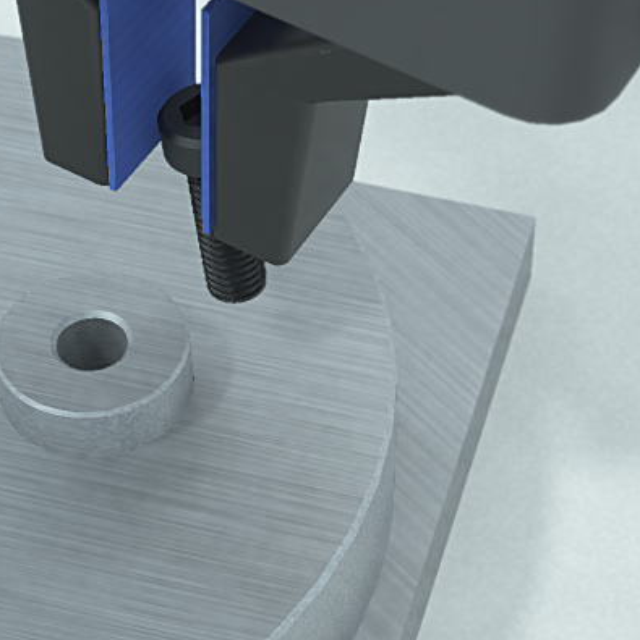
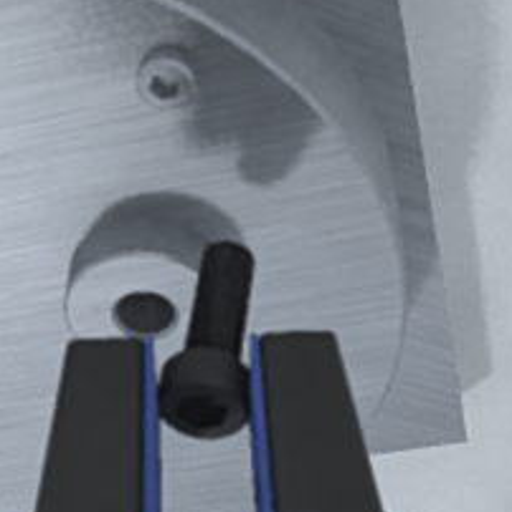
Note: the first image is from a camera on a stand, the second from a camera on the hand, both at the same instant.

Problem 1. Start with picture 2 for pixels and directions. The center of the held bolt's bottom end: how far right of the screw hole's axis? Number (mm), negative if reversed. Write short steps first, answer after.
Leading end at (228, 259), screw hole at (145, 316)
Gap along the axis ≈ 2.8 mm
Pushed straight in, it lands at (229, 242)
Its miss has a component of 78.8 px right
Scale that way ≈ 8.97 px/mm
Offset = 78.8 / 8.97 = 8.8 mm
Answer: +8.8

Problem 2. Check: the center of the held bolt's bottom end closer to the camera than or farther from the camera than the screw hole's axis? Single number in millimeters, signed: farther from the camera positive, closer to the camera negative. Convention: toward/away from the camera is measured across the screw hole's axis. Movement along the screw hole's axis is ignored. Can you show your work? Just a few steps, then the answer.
Picture 2: leading end at (228, 259), screw hole at (145, 316)
Picture 1: leading end at (237, 283), screw hole at (91, 340)
Let g be the gap along the axis, d the offset away from picture 2's camera, and s the offset to the right in picture 2
s ≈ 8.8 mm
In picture 2 it looks -6.8 mm out along the axis: 0.7 g + 0.72 d - 0.03 s = -6.8
In picture 1 it looks 3.7 mm out along the axis: 0.67 g - 0.54 d - 0.51 s = 3.7
Solving: g = 2.7 mm, d = -11.8 mm
Answer: -11.8

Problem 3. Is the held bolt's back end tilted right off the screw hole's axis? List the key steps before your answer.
Leading end at (228, 259)
20 mm back along its center line: (204, 397)
If it were straight, that would be at (224, 398)
The difference has a component of 20.1 px left
At about 10.48 px/mm, that's 20.1 / 10.48 = 1.9 mm
Its back end leans asin(1.9 / 20) = 5° that way, so its leading end points right
Answer: no
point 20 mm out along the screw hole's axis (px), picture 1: (72, 192)
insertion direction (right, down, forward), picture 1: [-0.04, 0.64, 0.76]
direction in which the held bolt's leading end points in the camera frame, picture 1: [0.05, 0.68, 0.73]
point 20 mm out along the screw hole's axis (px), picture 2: (132, 449)
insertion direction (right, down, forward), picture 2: [0.01, -0.76, 0.66]
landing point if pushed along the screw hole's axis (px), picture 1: (238, 303)

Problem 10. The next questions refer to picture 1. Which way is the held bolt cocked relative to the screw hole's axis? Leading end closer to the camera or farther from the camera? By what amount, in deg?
closer, 3°

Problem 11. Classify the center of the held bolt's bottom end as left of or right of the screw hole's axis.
right

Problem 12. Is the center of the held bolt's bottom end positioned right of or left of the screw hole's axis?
right
